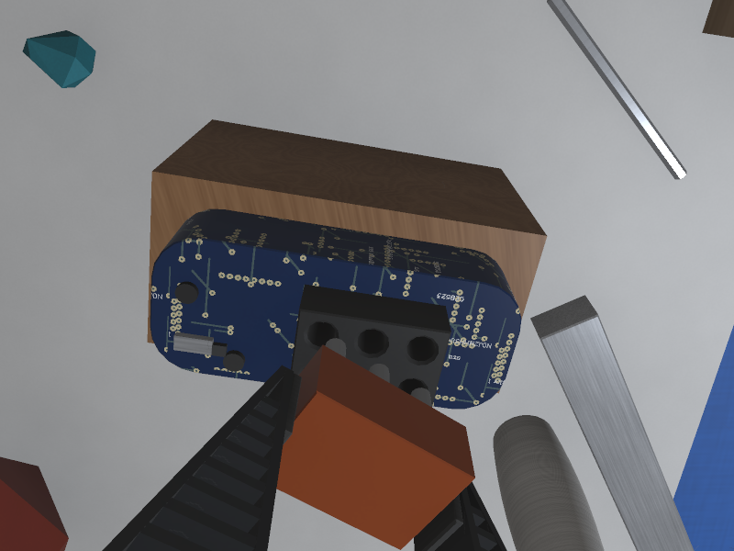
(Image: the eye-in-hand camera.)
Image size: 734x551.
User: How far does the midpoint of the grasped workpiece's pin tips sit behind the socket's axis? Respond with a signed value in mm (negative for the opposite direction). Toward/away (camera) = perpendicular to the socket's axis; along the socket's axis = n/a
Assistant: +3.5

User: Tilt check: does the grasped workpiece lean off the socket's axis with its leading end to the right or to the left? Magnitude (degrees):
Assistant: 0°

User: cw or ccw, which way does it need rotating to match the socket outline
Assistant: ccw

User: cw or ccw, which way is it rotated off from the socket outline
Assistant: cw

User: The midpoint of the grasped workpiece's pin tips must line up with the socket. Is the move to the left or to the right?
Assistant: Right

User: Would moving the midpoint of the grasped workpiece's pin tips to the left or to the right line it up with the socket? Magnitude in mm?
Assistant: 0.6 mm right

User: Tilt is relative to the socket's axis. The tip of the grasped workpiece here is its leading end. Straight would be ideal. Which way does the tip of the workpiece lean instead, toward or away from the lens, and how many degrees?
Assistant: Toward the lens, 2°

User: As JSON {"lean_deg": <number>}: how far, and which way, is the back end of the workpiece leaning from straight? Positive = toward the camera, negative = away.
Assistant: {"lean_deg": -2}

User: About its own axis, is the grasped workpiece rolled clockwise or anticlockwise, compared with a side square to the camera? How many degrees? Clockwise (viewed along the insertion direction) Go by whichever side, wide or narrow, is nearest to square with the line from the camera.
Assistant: 33° clockwise

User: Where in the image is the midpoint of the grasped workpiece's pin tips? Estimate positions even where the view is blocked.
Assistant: (364, 389)

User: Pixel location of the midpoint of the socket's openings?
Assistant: (367, 364)

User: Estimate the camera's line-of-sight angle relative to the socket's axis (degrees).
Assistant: 33

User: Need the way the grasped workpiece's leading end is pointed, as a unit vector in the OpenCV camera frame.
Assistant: [0.01, -0.45, 0.89]

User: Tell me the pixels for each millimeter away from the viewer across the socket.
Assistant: 3.5

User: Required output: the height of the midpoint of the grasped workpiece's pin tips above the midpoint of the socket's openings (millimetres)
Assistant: 5.2

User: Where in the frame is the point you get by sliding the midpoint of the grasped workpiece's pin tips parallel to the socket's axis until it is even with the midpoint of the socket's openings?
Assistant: (364, 376)

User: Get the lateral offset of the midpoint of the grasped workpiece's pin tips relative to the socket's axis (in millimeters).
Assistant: 3.6
